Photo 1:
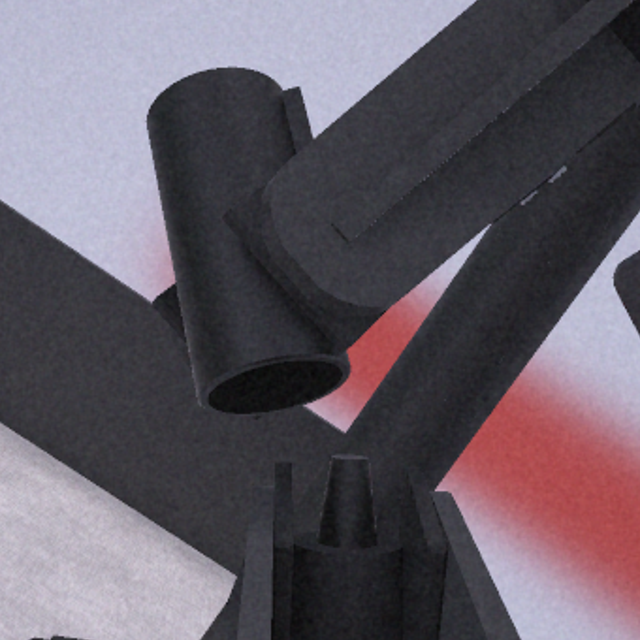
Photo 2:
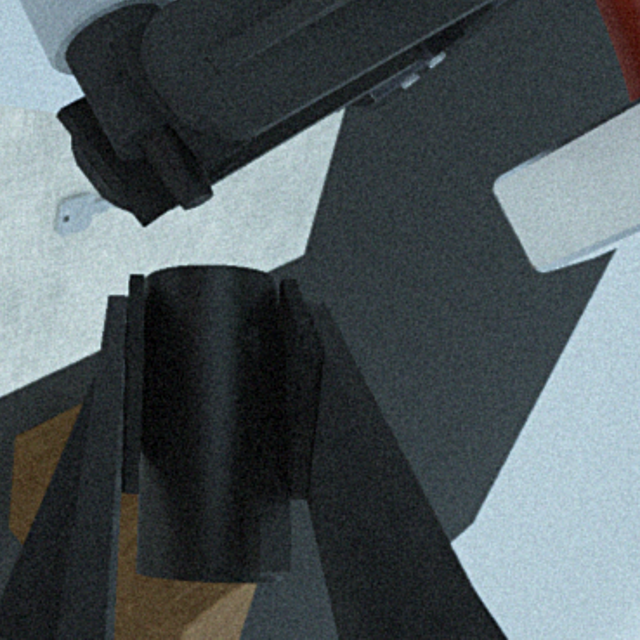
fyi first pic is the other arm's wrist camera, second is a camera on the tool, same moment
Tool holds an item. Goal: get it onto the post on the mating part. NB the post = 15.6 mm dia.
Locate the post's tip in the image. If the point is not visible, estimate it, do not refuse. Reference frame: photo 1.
[350, 457]

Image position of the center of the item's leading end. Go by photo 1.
[275, 388]

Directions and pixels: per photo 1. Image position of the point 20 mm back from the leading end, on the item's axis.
[244, 244]

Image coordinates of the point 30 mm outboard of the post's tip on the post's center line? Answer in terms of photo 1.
[359, 216]

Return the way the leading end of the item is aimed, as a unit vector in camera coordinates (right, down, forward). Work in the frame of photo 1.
[0.19, 0.93, -0.32]

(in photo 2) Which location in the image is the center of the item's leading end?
[210, 279]

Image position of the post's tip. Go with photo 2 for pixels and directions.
[198, 202]

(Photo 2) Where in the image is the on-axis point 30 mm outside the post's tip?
[302, 406]

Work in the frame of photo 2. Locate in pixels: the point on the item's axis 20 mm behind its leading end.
[209, 420]

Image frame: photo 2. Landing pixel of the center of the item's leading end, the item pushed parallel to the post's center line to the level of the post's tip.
[184, 226]

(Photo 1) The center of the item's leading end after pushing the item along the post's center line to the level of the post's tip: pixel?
[273, 459]

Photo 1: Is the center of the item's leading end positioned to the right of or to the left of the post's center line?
Left

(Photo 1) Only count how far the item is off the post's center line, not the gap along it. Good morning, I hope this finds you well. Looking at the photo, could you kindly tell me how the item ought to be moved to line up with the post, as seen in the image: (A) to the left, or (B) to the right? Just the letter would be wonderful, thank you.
B

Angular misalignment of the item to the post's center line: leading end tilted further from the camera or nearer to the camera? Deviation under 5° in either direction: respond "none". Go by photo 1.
Nearer

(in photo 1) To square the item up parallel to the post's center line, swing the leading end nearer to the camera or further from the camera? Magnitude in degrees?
23° further

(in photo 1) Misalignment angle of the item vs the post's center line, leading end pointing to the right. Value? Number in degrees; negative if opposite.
+14

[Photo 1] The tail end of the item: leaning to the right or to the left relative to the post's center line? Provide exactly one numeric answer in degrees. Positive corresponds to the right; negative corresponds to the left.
-14

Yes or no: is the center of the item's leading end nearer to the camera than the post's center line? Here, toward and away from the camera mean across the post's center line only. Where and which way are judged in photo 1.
Yes

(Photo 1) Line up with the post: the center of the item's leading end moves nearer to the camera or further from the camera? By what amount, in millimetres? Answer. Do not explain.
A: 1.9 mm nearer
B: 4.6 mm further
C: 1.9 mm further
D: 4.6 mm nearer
B

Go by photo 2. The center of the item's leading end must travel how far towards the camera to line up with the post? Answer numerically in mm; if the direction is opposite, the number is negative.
+10.1
